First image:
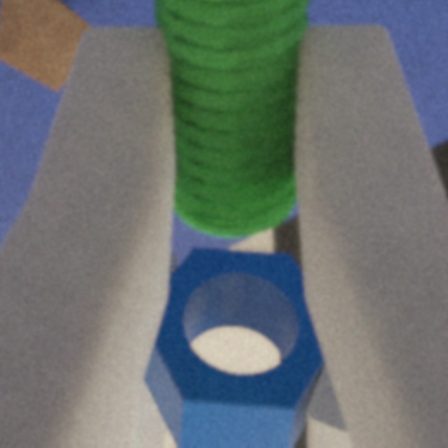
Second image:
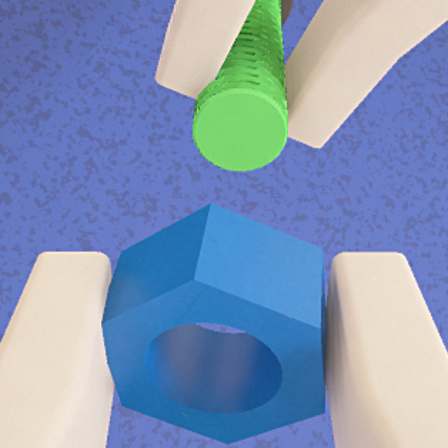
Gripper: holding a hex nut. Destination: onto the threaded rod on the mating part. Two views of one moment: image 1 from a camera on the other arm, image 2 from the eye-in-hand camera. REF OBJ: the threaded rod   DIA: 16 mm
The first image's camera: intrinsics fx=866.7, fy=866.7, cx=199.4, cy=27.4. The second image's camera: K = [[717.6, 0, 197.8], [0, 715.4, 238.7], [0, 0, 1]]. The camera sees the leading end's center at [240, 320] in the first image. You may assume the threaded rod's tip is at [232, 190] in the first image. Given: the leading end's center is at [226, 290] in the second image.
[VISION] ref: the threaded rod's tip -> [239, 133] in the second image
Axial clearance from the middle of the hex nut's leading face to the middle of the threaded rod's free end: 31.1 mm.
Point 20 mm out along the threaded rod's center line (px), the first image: [233, 300]
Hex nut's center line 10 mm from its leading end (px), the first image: [235, 360]
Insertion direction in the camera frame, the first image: [-0.03, -0.83, -0.56]
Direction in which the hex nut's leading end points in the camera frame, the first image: [0.05, -0.80, -0.60]
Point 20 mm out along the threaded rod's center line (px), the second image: [237, 209]
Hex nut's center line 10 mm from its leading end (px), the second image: [216, 347]
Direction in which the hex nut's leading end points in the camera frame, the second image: [0.15, -0.64, 0.75]
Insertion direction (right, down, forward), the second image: [0.06, -0.64, 0.76]
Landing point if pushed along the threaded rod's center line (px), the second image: [232, 160]
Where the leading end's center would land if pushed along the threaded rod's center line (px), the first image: [240, 160]

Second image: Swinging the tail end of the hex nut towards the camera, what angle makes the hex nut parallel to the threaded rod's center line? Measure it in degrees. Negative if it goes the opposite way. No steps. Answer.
0

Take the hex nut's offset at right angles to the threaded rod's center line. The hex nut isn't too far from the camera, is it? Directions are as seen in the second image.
Yes, it is.

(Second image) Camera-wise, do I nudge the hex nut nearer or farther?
nearer

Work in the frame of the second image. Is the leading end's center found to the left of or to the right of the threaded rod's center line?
Left

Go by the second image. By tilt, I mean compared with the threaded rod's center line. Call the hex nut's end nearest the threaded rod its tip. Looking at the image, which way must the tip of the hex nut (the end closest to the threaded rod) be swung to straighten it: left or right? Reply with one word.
left
